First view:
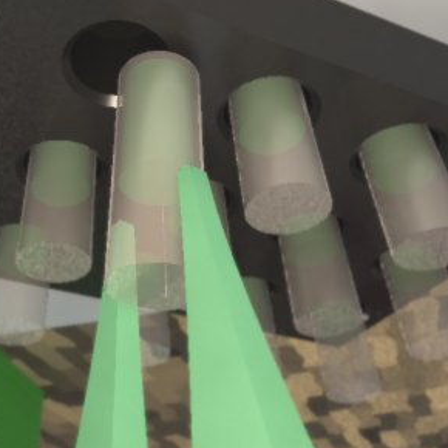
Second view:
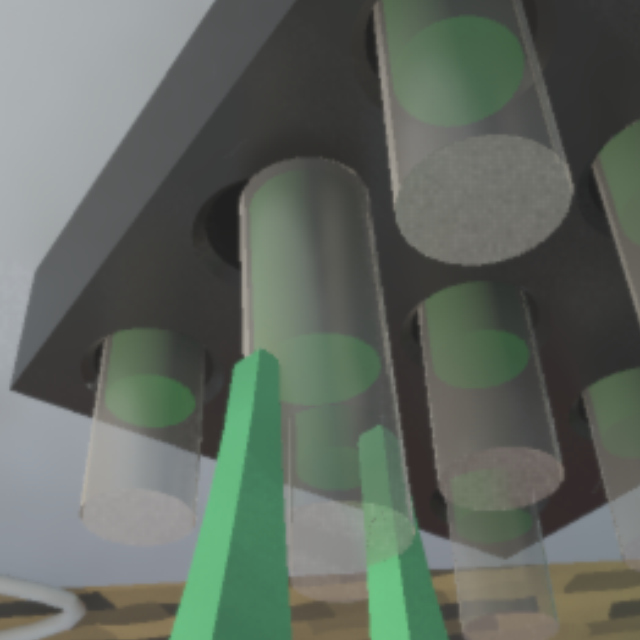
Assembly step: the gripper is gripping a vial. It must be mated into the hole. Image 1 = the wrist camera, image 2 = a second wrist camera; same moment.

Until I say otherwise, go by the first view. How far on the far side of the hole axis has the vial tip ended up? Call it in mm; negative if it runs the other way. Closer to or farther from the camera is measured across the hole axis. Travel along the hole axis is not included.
2.6

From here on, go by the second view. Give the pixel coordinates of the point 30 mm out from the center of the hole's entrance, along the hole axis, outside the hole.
(275, 395)

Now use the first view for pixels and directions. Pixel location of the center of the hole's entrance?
(116, 66)

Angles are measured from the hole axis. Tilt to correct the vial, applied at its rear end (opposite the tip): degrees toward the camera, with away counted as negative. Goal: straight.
3°

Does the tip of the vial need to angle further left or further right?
Further left

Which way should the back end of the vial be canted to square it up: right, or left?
It should be canted right.

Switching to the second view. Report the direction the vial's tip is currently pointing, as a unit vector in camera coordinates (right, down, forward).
[-0.04, -0.80, 0.59]

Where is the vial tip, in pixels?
(304, 200)

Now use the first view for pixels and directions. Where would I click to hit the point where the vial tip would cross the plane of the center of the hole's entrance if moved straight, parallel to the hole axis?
(158, 74)

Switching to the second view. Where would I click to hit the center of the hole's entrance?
(275, 238)

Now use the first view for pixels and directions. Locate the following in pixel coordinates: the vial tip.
(158, 78)

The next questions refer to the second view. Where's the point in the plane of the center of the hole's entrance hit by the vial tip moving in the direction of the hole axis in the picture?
(304, 193)

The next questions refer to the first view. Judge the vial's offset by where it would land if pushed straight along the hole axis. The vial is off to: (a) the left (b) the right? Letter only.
b

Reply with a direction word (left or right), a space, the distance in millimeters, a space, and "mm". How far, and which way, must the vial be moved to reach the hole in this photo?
left 9.8 mm

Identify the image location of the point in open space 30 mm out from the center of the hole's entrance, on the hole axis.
(114, 163)

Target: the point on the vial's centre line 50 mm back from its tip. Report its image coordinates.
(156, 269)
